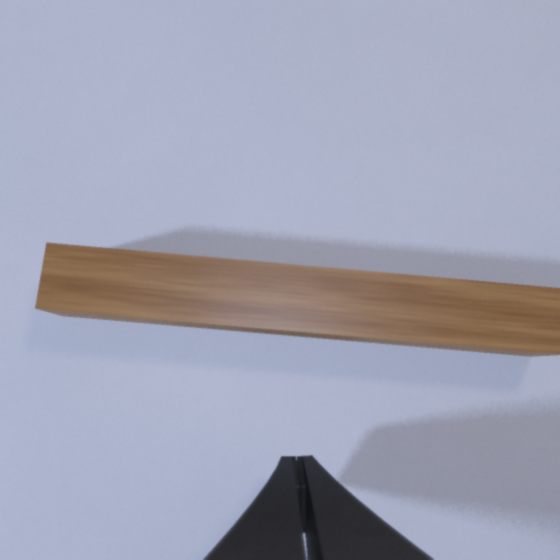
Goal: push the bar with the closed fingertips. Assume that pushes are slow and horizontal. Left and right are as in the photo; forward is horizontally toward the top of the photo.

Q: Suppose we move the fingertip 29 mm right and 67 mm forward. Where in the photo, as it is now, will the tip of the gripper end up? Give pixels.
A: (377, 274)

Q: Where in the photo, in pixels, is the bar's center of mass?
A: (302, 302)

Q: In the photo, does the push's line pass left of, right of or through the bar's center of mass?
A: Right of it

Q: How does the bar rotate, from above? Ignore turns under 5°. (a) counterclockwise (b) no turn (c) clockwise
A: a
